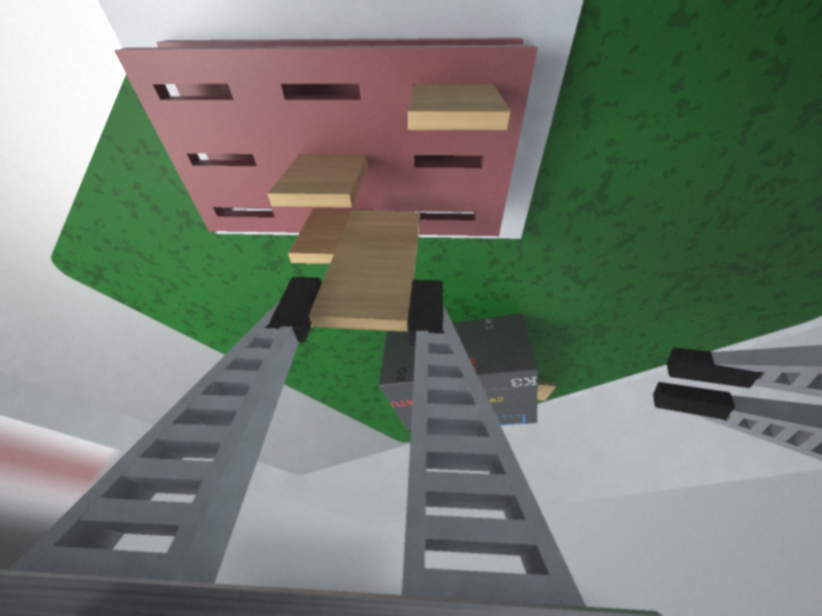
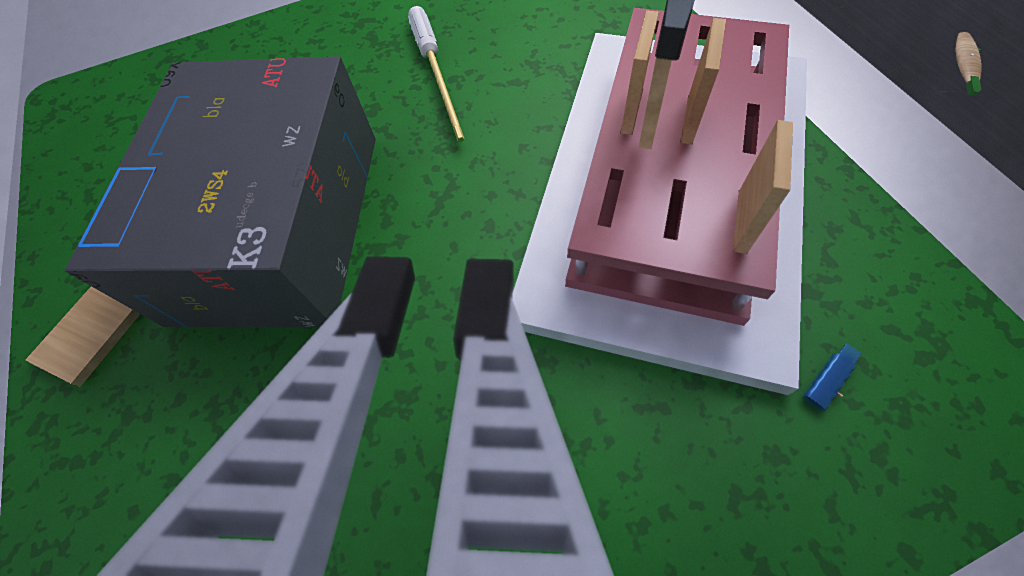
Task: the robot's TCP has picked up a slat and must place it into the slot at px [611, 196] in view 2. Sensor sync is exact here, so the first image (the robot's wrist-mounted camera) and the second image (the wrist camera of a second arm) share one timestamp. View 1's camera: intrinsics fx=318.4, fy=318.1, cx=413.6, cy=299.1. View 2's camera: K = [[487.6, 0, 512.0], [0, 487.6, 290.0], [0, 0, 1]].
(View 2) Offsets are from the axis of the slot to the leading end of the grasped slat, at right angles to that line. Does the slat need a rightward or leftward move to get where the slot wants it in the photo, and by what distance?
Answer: Leftward, 9.4 mm

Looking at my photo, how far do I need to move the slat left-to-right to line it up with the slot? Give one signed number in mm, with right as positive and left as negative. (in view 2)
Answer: -9.4 mm

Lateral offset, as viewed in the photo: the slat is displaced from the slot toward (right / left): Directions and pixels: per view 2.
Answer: Right

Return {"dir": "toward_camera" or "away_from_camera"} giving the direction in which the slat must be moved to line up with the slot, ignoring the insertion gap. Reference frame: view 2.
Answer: {"dir": "toward_camera"}

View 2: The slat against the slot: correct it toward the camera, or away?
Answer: toward the camera

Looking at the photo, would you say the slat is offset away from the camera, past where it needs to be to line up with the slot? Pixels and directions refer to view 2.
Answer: Yes
